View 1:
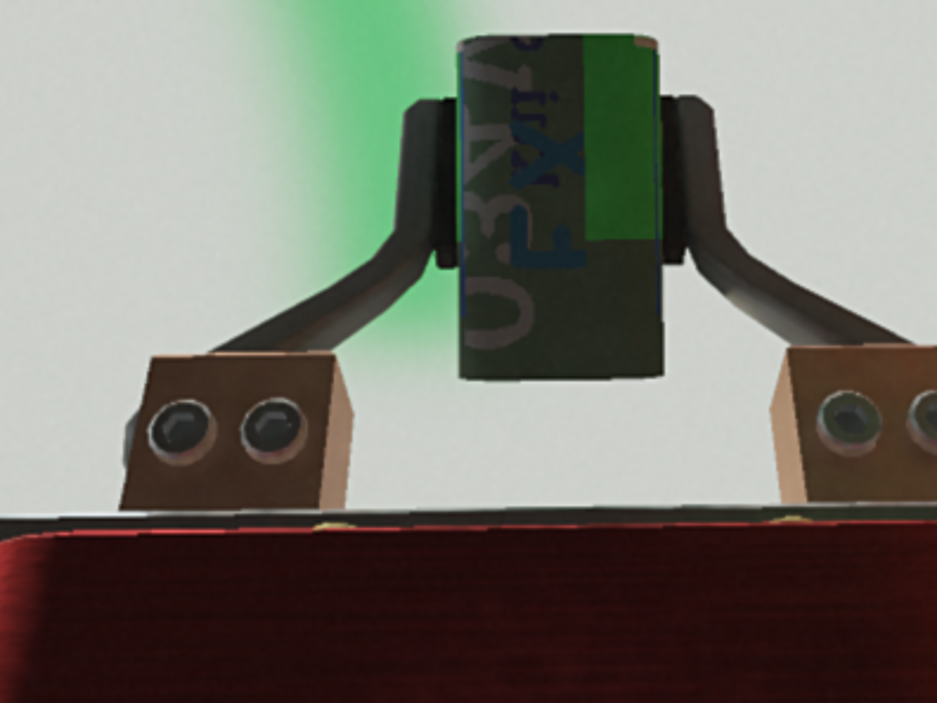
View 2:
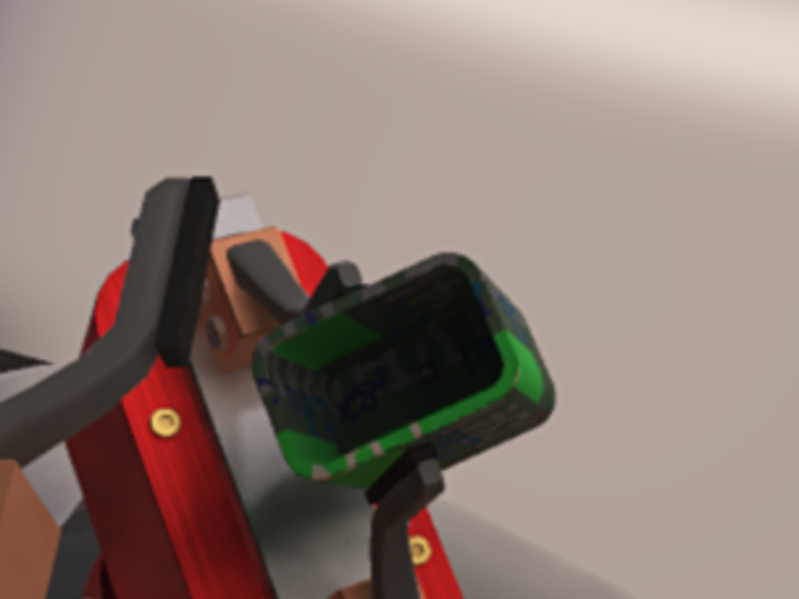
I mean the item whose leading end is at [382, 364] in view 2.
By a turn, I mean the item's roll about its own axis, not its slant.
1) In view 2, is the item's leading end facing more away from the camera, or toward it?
Toward
